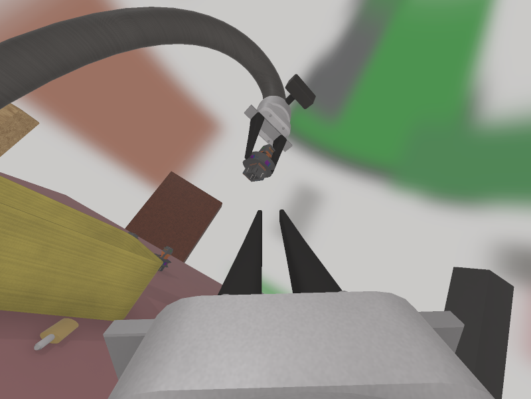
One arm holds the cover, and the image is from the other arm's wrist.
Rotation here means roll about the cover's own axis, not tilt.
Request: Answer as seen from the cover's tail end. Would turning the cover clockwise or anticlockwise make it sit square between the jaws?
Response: clockwise

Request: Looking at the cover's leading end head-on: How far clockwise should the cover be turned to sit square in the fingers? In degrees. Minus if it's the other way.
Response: -10
